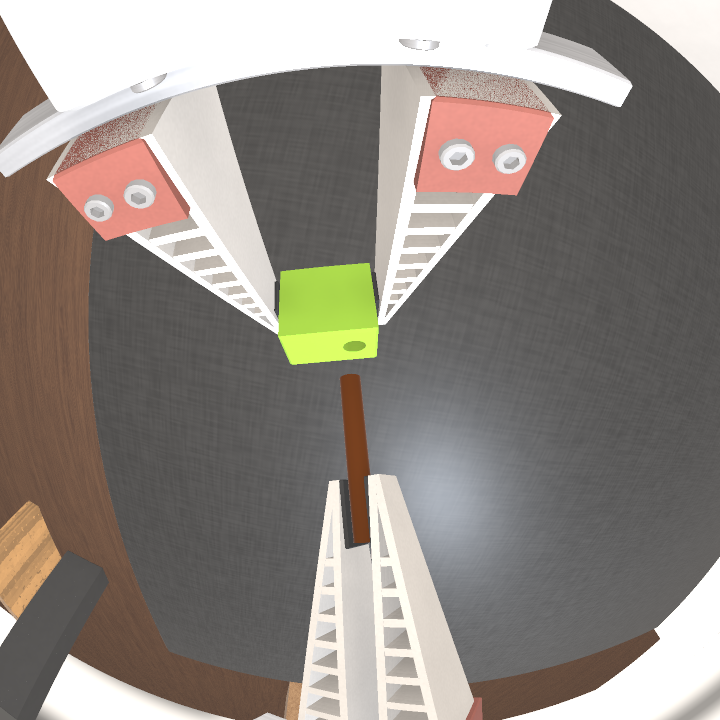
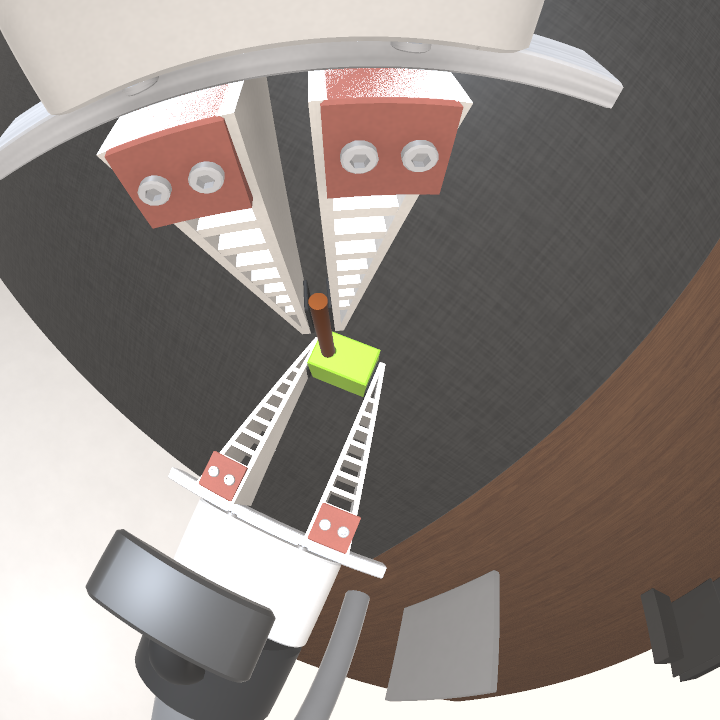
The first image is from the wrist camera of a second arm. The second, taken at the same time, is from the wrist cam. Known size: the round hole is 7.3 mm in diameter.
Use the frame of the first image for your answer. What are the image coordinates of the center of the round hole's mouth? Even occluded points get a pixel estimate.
[354, 346]
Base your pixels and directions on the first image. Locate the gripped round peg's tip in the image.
[350, 377]
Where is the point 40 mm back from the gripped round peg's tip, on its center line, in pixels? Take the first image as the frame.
[363, 519]
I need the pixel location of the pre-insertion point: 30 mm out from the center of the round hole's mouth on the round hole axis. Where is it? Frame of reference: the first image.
[363, 439]
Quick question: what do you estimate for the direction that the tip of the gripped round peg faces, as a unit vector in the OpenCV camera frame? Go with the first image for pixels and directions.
[-0.09, -0.90, 0.43]
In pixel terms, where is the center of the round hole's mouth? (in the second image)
[328, 350]
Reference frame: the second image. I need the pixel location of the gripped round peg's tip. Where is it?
[327, 351]
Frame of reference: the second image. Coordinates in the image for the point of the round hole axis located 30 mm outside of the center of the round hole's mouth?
[323, 324]
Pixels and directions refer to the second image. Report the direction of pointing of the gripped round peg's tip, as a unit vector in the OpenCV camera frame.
[-0.02, 0.31, 0.95]
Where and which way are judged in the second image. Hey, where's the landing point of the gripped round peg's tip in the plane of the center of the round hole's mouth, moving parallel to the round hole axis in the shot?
[329, 360]
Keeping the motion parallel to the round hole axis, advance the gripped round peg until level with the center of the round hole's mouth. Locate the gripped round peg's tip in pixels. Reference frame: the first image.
[346, 340]
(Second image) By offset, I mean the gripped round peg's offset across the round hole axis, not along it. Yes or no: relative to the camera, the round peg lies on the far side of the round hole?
No
